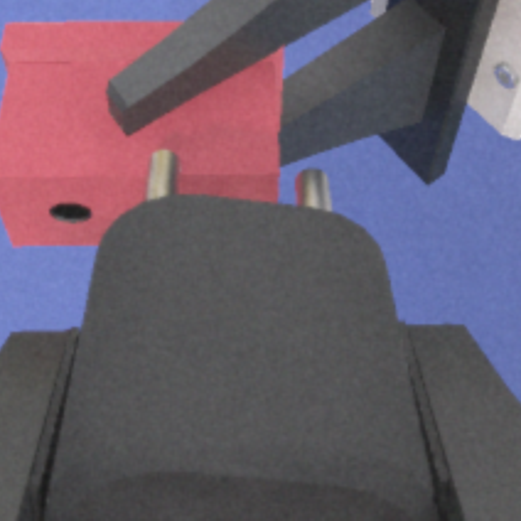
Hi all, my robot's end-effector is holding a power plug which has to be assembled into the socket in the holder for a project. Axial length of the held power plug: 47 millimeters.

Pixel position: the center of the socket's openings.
[139, 212]
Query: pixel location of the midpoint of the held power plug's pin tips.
[238, 170]
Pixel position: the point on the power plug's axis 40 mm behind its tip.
[239, 475]
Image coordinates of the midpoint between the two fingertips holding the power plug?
[238, 344]
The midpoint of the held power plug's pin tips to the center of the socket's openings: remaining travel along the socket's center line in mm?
1 mm
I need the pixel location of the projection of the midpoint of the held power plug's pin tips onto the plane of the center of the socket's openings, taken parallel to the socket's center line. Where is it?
[238, 161]
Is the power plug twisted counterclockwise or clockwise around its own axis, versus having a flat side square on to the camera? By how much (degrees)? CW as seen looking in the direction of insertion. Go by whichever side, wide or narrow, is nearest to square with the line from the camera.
clockwise, 9°
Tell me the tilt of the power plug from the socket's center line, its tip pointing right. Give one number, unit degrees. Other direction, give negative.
2
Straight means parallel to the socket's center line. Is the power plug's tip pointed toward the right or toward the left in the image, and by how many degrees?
Toward the right, 2°
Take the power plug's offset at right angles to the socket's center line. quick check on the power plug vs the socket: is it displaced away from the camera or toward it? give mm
toward the camera, 14 mm
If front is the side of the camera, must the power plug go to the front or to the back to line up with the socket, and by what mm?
To the back, 14 mm.
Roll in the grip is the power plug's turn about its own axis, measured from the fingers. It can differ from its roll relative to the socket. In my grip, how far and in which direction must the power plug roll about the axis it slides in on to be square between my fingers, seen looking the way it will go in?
9° counterclockwise
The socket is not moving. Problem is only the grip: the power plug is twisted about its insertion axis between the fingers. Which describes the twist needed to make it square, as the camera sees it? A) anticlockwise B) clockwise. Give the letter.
A
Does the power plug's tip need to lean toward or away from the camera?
It needs to lean toward the camera.
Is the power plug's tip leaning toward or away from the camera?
It's leaning away from the camera.
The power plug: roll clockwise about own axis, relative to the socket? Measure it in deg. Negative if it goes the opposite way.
9
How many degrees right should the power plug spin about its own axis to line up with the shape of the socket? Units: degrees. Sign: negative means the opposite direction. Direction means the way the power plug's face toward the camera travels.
-9
